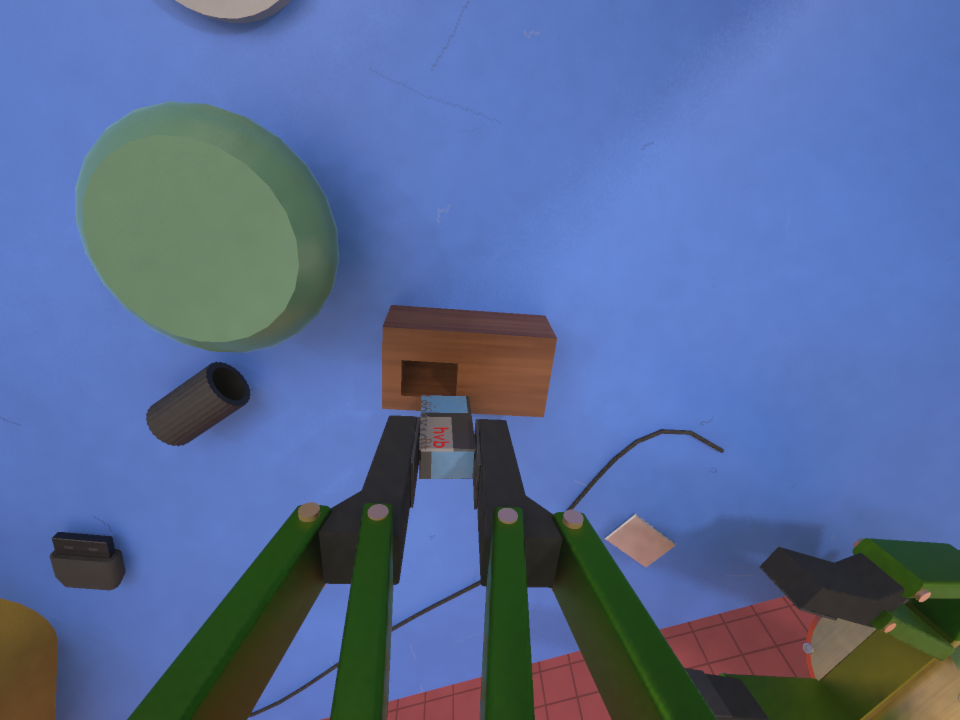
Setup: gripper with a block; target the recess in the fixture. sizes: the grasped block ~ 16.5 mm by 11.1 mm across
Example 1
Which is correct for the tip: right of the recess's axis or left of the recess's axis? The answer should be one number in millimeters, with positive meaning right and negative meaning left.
6.1
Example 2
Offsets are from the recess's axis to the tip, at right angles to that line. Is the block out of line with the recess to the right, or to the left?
right
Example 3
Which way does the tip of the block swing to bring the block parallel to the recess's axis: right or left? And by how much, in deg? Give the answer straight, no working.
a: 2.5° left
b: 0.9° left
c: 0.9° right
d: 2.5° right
d
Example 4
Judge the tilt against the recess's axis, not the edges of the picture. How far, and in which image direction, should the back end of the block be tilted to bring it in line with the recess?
2.5° to the left
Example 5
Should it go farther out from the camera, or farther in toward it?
Farther in toward the camera, 10.8 mm.
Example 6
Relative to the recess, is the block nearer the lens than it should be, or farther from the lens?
Farther
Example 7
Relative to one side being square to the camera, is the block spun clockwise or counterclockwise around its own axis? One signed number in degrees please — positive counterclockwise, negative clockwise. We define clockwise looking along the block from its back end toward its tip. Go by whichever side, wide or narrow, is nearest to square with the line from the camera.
-4.3
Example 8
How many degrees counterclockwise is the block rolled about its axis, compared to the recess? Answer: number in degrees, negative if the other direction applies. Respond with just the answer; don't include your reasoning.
1.2
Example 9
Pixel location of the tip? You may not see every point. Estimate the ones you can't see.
[444, 408]
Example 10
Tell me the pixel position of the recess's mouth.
[429, 379]
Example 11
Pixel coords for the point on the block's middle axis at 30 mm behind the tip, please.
[447, 461]
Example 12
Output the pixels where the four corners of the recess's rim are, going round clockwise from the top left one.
[401, 360], [458, 363], [455, 398], [400, 395]
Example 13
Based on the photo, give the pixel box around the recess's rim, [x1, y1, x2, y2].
[400, 360, 458, 398]
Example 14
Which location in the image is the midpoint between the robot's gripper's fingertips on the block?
[447, 438]
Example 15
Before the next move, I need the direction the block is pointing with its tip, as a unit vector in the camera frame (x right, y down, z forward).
[-0.09, -0.43, 0.90]
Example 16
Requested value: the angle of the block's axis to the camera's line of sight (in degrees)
31.5°
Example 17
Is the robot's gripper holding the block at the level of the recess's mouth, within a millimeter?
Yes
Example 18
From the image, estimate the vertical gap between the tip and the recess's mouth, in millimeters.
0.5 mm
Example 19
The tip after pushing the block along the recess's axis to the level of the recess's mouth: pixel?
[444, 407]
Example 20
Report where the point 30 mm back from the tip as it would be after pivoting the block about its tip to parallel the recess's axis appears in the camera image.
[442, 460]
